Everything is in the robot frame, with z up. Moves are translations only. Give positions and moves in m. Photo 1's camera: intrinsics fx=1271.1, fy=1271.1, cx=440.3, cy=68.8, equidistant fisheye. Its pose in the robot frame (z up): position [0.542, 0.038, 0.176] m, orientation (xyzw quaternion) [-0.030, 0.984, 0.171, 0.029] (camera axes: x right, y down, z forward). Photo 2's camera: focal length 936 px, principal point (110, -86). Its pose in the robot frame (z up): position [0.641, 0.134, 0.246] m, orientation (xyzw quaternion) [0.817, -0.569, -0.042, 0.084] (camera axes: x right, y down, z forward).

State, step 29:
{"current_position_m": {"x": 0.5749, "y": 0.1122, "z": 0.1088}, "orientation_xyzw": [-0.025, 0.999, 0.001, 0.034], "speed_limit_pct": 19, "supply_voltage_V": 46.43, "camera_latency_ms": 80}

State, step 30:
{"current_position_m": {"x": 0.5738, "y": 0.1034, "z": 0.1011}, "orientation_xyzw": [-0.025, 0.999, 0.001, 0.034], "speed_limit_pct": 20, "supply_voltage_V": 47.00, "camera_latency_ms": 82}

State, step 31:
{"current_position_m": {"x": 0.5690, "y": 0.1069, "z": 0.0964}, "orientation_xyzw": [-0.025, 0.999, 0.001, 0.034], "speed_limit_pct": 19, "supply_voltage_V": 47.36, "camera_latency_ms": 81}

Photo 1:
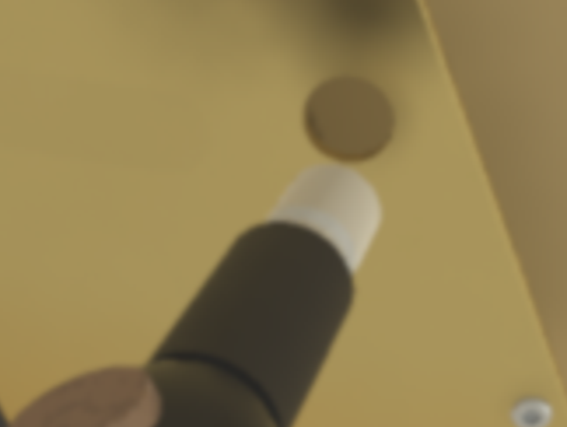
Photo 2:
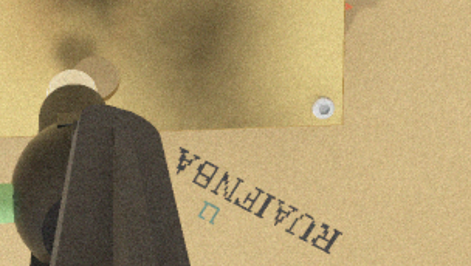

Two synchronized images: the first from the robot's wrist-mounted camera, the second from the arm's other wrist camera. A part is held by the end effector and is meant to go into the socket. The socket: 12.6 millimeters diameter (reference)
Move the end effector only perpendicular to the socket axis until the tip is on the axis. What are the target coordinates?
{"x": 0.5692, "y": 0.1009, "z": 0.0964}
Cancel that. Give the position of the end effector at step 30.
{"x": 0.5738, "y": 0.1034, "z": 0.1011}
